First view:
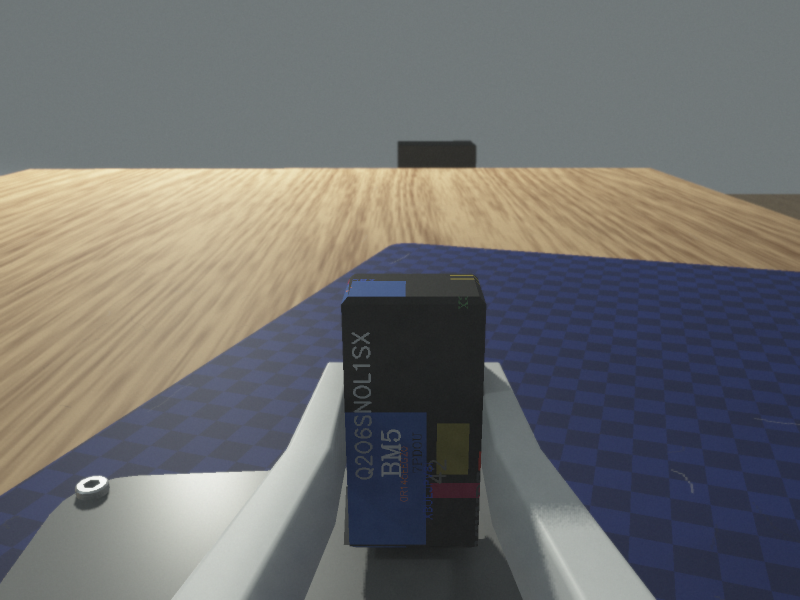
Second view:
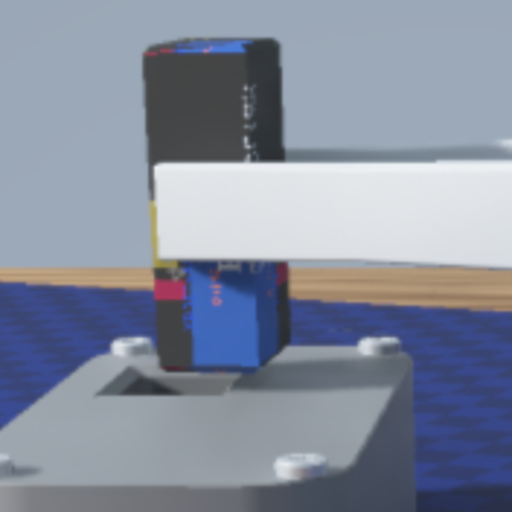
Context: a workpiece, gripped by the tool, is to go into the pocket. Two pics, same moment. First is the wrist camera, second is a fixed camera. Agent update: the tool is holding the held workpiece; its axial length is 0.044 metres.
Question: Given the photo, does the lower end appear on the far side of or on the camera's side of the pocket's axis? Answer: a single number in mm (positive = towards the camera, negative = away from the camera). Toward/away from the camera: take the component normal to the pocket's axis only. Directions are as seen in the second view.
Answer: 2
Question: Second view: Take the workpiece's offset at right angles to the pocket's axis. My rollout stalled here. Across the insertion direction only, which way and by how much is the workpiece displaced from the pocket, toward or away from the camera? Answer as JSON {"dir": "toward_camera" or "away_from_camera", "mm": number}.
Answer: {"dir": "toward_camera", "mm": 2}
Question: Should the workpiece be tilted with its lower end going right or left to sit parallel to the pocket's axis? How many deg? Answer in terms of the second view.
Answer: 0.0°
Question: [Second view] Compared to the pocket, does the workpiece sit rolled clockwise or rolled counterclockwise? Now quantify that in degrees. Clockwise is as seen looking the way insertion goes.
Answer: Clockwise, 4.1°
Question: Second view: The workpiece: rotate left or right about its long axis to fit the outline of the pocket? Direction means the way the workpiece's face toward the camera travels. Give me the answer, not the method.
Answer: Right
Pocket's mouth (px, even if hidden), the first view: (412, 511)
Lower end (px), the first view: (413, 524)
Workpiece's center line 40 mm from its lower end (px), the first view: (413, 306)
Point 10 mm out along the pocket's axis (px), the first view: (412, 463)
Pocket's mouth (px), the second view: (174, 379)
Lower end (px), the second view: (226, 361)
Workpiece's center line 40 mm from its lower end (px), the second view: (213, 68)
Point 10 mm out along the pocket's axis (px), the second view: (170, 309)
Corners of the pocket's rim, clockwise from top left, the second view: (106, 394), (138, 366), (238, 366), (212, 394)
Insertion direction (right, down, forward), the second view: [0.02, 0.95, 0.30]
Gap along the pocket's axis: 3 mm
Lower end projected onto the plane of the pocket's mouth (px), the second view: (227, 380)
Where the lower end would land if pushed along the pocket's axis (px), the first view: (413, 537)
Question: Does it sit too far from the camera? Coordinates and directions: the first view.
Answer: No.
